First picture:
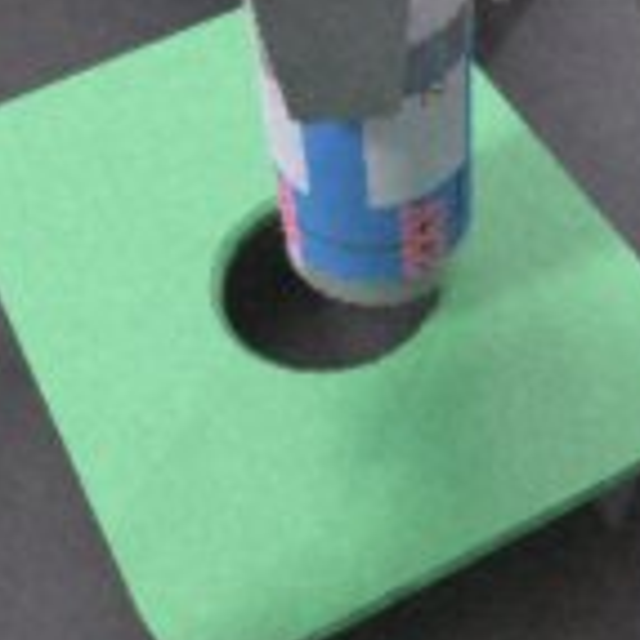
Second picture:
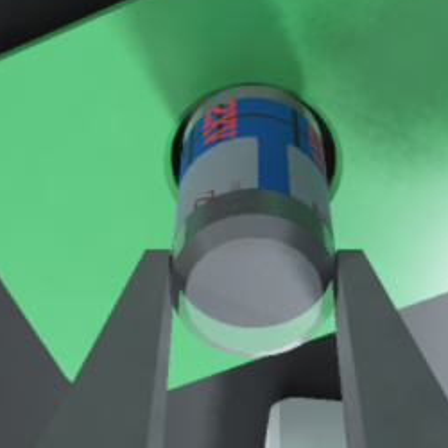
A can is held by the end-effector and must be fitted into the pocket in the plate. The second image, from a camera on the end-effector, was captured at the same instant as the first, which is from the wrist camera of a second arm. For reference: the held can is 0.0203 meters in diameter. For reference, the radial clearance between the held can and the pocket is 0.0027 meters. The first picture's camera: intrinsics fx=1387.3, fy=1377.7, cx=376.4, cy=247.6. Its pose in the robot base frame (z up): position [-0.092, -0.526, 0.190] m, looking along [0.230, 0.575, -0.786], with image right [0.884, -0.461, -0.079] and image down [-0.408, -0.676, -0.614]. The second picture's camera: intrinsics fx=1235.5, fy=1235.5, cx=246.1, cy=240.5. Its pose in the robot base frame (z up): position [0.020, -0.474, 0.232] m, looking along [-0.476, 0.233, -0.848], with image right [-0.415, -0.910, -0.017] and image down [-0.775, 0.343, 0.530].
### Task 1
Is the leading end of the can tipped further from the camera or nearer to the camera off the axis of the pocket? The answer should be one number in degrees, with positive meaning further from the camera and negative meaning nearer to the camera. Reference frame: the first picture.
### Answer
1
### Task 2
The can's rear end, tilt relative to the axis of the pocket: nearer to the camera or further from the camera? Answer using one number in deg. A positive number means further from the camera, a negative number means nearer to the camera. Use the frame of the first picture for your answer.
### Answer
-1
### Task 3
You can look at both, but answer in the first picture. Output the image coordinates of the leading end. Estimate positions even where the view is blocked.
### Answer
(380, 240)
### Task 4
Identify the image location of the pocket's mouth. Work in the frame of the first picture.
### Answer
(329, 272)
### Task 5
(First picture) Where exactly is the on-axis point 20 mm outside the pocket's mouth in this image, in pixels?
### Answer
(308, 156)
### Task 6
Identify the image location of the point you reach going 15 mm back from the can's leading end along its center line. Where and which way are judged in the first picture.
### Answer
(372, 151)
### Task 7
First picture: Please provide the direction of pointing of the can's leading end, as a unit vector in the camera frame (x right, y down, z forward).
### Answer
[0.06, 0.60, 0.80]
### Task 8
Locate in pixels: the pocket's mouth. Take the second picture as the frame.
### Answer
(253, 164)
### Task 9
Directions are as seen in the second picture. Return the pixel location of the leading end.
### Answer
(252, 143)
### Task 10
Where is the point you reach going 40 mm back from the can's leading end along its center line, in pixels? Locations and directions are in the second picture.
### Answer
(254, 292)
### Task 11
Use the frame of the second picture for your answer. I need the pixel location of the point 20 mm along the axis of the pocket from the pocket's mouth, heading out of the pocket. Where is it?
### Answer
(251, 233)
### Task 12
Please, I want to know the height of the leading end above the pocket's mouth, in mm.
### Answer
5 mm
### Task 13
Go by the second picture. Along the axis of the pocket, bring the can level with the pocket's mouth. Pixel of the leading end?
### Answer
(253, 128)
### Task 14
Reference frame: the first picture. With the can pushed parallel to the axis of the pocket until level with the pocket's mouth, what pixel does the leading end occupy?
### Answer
(383, 267)
